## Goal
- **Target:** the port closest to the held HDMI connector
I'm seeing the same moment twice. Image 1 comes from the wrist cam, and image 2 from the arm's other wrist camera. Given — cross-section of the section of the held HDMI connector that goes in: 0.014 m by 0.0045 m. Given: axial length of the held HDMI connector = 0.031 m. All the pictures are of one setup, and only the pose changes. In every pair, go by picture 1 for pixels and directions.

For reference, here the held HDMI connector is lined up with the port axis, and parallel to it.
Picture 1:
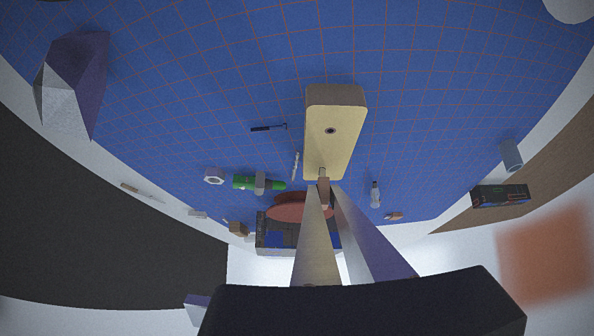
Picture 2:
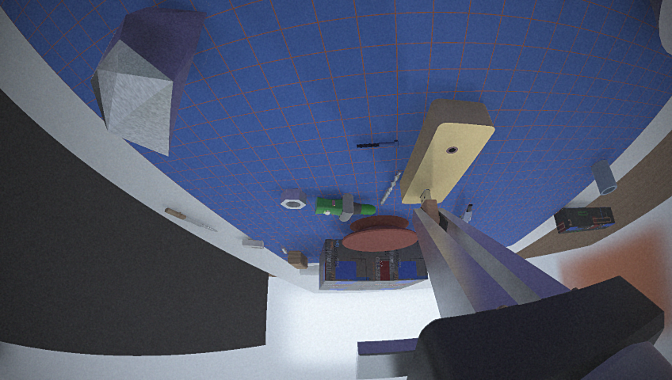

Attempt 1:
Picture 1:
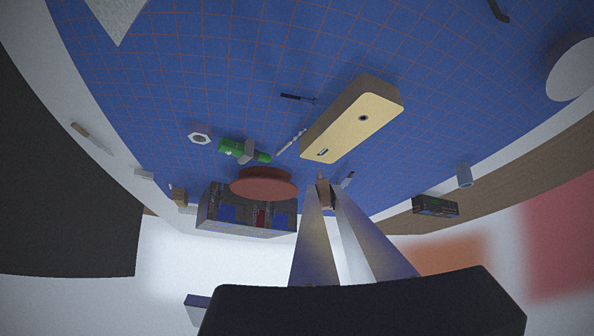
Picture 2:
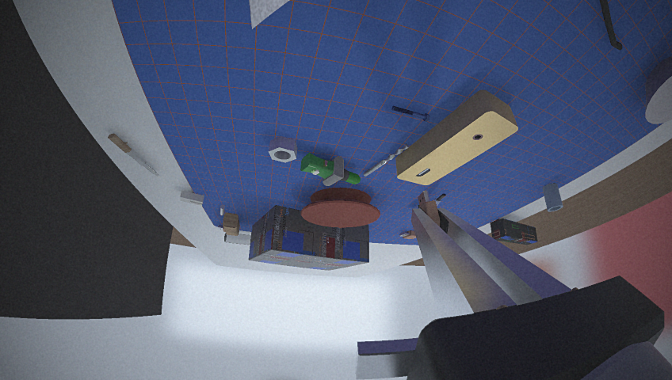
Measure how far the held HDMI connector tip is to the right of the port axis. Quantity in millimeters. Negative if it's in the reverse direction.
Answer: -3.3
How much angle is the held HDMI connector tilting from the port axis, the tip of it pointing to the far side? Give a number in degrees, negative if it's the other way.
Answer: -5
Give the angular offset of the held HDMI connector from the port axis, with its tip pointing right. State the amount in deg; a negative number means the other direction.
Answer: -8
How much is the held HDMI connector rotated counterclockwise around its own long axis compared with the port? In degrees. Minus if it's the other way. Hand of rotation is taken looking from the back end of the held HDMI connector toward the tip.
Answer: 24
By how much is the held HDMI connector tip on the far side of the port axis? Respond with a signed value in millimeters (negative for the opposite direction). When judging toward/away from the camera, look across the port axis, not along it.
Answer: -3.4
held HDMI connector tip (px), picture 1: (319, 171)
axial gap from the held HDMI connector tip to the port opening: 19.0 mm

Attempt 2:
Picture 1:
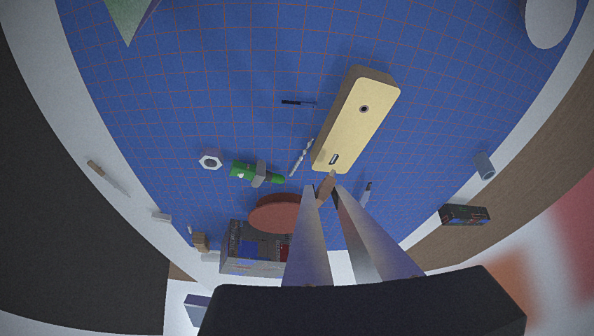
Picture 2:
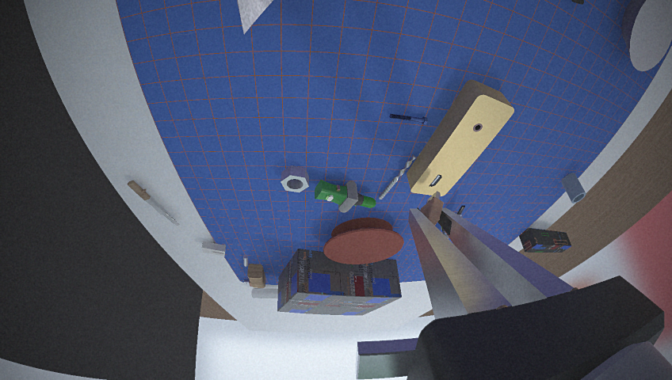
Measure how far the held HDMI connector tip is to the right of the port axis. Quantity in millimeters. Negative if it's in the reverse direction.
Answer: -4.0
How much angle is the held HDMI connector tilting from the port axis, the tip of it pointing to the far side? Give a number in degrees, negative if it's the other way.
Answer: 7
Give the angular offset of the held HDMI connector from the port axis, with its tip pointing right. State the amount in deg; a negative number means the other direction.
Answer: 27
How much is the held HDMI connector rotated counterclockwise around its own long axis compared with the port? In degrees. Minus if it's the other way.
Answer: -2
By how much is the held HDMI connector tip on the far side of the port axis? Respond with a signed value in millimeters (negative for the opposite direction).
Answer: 3.6
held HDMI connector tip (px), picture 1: (331, 174)
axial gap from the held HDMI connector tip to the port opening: 11.6 mm

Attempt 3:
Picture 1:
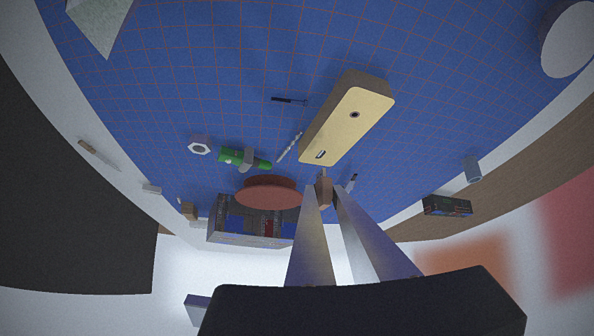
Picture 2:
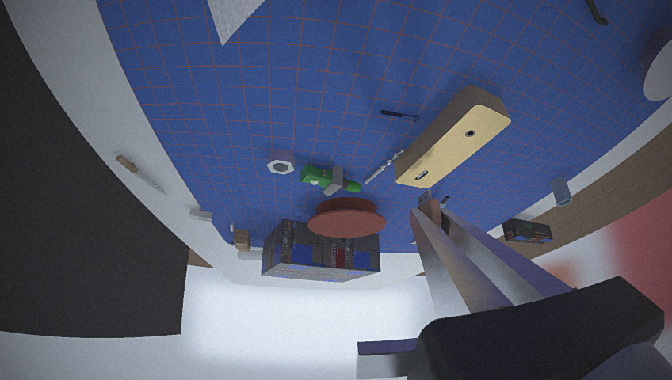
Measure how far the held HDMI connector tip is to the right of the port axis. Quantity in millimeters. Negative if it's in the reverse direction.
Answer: -0.2
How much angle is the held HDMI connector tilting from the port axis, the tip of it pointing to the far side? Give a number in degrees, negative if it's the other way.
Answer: 0
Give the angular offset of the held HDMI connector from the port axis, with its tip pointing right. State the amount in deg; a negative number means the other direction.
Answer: 0
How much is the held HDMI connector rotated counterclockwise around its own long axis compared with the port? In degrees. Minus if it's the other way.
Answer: 0
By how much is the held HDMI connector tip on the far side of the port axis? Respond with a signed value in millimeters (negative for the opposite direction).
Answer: -0.2
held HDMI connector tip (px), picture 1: (321, 171)
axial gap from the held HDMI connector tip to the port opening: 16.0 mm

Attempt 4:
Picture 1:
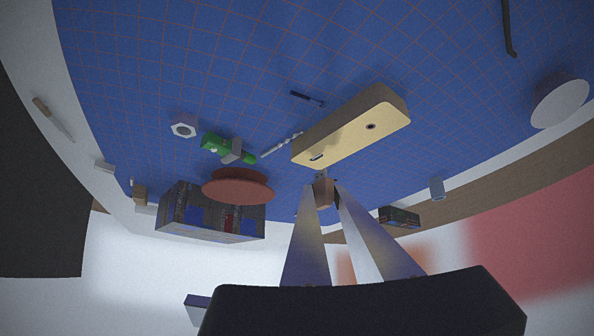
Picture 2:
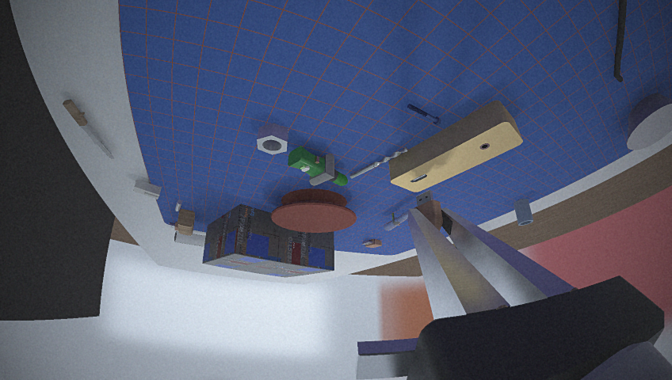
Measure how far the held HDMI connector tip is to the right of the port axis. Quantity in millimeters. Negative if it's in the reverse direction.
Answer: 3.2
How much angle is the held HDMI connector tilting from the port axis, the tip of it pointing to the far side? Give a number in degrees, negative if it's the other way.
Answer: 0
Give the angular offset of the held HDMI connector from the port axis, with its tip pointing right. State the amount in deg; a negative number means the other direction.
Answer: 0
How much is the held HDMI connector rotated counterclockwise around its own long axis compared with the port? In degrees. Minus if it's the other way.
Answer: 5
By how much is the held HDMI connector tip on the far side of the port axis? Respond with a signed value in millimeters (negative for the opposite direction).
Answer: 2.9
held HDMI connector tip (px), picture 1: (321, 171)
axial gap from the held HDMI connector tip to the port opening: 11.3 mm
